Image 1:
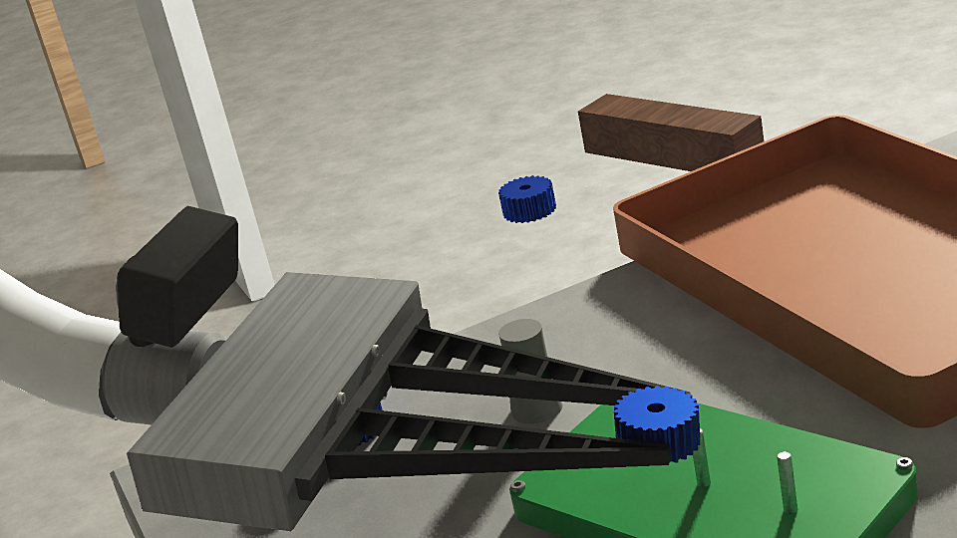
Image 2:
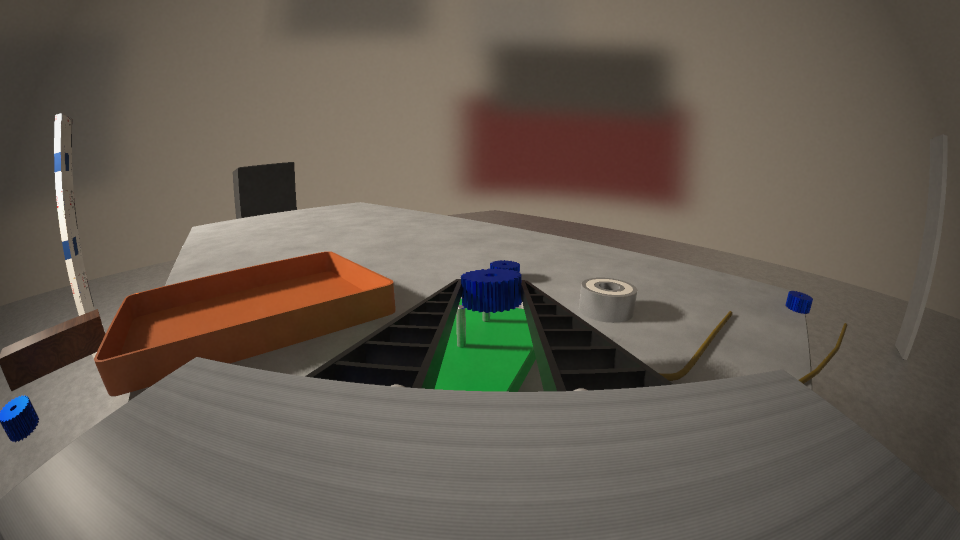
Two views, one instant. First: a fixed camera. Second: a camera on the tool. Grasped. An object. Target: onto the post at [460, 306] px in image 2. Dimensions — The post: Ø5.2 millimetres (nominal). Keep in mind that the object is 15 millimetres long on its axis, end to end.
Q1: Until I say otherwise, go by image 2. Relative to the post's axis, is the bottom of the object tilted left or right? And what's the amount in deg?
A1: right, 2.5°
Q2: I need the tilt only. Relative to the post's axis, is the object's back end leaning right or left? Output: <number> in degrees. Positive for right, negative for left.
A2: -2.5
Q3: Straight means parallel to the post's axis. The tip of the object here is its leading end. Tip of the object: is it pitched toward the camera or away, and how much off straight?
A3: Toward, 4.4°
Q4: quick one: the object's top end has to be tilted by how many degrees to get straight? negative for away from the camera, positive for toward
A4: +4.4°
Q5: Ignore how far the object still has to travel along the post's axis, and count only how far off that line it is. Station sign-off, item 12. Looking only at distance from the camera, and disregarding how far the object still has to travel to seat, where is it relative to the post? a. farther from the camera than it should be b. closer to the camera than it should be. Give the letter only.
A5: b
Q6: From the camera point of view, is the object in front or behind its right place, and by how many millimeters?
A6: In front, 10 mm
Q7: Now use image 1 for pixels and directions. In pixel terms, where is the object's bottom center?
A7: (658, 442)
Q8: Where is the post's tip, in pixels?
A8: (695, 431)
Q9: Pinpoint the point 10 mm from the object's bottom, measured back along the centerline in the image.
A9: (656, 419)
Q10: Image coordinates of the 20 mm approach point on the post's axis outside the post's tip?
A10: (688, 386)
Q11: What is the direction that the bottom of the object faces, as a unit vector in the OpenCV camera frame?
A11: [0.11, 0.89, 0.43]
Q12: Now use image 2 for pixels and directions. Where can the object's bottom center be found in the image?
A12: (491, 303)
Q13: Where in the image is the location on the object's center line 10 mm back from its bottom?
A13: (491, 284)
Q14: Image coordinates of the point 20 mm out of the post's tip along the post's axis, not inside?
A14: (460, 271)
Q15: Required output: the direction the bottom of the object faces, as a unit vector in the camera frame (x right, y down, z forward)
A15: [0.03, 0.98, 0.22]
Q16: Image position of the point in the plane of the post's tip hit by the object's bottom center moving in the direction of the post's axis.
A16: (491, 314)
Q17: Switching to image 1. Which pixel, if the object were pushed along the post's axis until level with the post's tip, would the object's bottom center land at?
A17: (660, 456)
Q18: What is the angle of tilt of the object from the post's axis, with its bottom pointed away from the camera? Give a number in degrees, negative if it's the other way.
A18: -1.3
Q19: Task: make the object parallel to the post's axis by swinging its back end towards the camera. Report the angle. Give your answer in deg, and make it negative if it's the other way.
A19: 1.3
